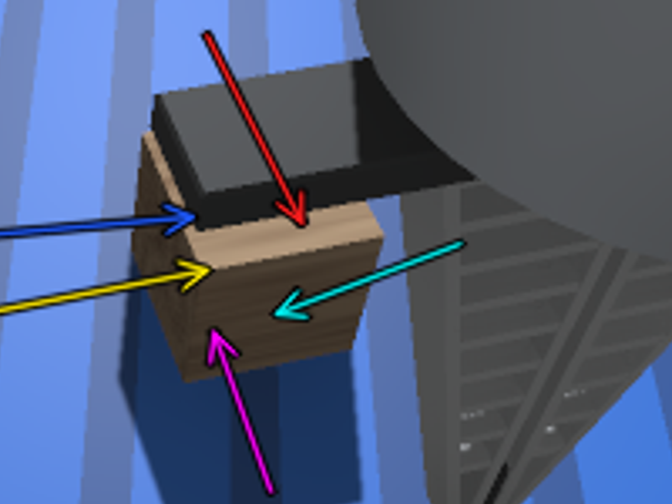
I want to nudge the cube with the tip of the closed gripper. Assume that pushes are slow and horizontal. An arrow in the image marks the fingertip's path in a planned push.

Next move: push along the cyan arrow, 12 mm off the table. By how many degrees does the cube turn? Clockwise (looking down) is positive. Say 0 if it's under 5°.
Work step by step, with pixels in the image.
The push goes from (460, 243) to (277, 313).
In the image, it goes mostly left.
The center of mass is at (248, 242). Projected to the push's height, it's at (245, 256).
The push's line passes below the center of mass.
Pushing left, below the center of mass, turns it clockwise.
Answer: 43
